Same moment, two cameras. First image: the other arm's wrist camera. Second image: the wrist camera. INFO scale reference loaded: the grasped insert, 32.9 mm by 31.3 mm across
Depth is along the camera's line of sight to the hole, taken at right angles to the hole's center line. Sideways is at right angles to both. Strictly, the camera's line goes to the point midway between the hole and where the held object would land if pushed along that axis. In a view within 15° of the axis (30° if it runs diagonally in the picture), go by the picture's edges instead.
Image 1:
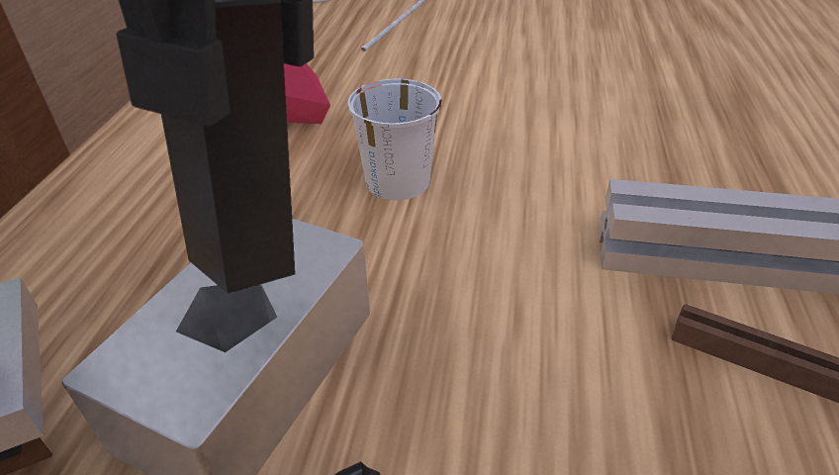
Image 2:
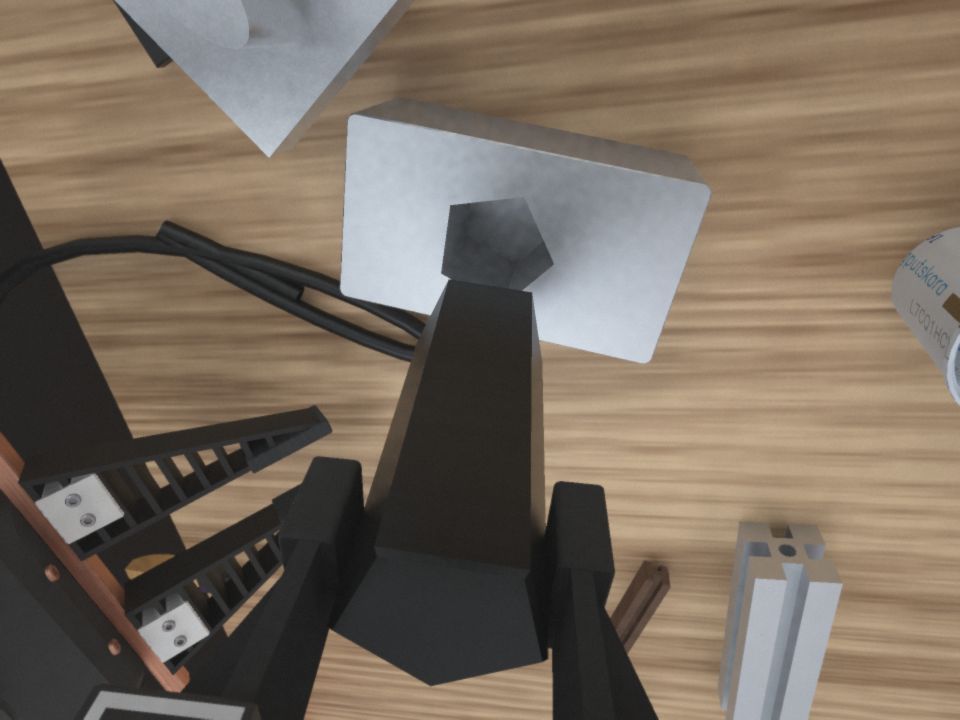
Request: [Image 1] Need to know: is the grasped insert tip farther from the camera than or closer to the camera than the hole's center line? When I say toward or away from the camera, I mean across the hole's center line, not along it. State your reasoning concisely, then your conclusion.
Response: Image 1: leading end at [247, 258], hole at [227, 312]
Image 2: leading end at [482, 333], hole at [493, 250]
Let g be the gap along the axis, d the offset away from image 1's camera, and s the offset to the right in image 1
s ≈ 10.6 mm
In image 1 it looks 13.9 mm out along the axis: 0.71 g + 0.71 d - 0.02 s = 13.9
In image 2 it looks 19.8 mm out along the axis: 0.35 g - 0.83 d + 0.43 s = 19.8
Solving: g = 26.9 mm, d = -7.0 mm
Answer: Closer
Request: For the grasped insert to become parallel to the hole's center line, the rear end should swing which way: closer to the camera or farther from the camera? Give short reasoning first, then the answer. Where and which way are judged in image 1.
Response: Leading end at [247, 258]
50 mm back along its center line: [230, 109]
If it were straight, that would be at [209, 115]
The difference has a component of 3.0 px farther from the camera
At about 1.88 px/mm, that's 3.0 / 1.88 = 1.6 mm
Its rear end leans asin(1.6 / 50) = 2° that way, so its leading end points closer to the camera
Answer: Closer
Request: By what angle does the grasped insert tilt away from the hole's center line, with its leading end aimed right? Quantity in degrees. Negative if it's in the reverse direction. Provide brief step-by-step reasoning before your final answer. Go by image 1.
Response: Leading end at [247, 258]
50 mm back along its center line: [230, 109]
If it were straight, that would be at [209, 115]
The difference has a component of 22.4 px right
At about 4.01 px/mm, that's 22.4 / 4.01 = 5.6 mm
Its rear end leans asin(5.6 / 50) = 6° that way, so its leading end points left
Answer: -6
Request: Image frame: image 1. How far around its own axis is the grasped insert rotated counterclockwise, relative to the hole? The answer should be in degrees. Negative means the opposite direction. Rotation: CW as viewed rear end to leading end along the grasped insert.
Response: -17
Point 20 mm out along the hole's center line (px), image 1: [214, 270]
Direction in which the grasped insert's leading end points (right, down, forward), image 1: [-0.08, 0.80, 0.60]
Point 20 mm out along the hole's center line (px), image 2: [481, 276]
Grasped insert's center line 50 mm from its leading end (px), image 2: [463, 471]
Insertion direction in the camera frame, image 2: [0.17, -0.48, 0.86]
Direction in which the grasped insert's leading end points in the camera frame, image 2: [0.08, -0.55, 0.83]
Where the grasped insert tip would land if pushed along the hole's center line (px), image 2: [498, 292]
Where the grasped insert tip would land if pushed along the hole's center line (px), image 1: [263, 316]
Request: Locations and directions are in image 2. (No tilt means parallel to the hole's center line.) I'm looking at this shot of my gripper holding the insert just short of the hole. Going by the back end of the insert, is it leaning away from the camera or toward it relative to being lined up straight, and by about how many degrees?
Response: Away from the camera, 2°
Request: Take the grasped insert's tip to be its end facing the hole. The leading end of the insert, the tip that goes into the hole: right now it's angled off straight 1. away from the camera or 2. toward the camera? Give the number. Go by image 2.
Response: 2
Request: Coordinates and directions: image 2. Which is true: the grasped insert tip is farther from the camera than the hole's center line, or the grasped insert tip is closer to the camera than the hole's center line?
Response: Farther
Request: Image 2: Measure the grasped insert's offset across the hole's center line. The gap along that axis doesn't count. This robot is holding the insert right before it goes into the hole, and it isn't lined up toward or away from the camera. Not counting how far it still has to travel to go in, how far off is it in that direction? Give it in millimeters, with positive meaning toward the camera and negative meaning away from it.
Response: -11.3 mm
